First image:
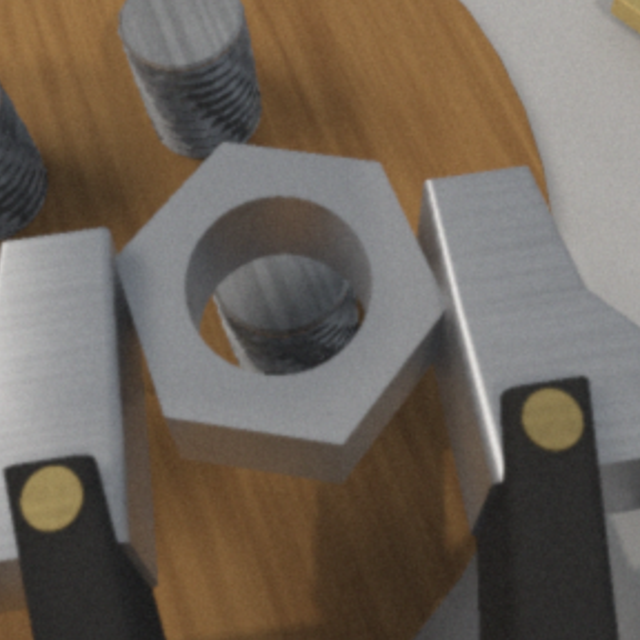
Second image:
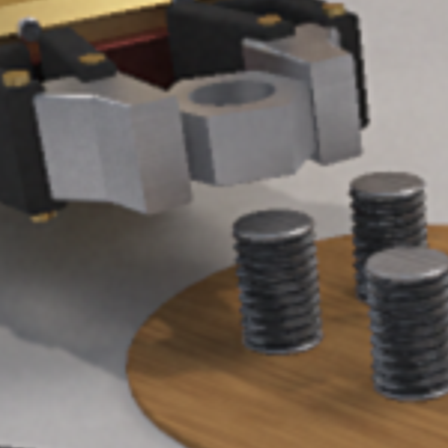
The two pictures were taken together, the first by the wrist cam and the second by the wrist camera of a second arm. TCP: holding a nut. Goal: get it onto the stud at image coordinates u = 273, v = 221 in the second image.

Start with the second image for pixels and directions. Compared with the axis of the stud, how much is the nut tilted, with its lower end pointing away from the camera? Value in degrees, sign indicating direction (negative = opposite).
+1

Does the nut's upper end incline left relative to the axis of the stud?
yes

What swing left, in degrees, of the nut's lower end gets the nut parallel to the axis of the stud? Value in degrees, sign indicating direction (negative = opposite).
+3

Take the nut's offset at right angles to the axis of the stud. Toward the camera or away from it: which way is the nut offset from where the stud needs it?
Away

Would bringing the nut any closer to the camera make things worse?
No
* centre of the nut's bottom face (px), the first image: [283, 334]
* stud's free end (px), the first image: [280, 264]
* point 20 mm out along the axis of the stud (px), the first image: [261, 183]
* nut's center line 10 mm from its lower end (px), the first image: [279, 297]
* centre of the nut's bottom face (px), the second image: [241, 161]
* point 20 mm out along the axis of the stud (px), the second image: [264, 119]
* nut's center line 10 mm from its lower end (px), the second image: [234, 111]
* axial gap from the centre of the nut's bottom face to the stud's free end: 9.2 mm
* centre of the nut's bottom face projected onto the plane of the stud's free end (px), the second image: [245, 206]
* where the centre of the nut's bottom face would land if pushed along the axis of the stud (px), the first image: [291, 364]
